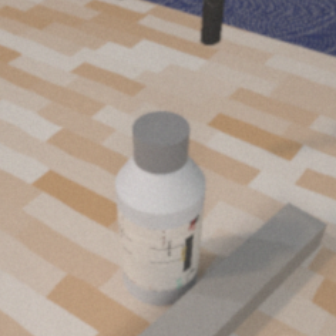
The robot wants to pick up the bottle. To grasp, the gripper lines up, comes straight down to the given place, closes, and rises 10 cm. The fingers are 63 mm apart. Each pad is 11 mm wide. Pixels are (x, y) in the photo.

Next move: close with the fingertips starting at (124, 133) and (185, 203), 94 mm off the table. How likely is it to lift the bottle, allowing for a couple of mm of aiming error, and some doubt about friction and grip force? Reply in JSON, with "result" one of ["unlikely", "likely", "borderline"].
{"result": "borderline"}
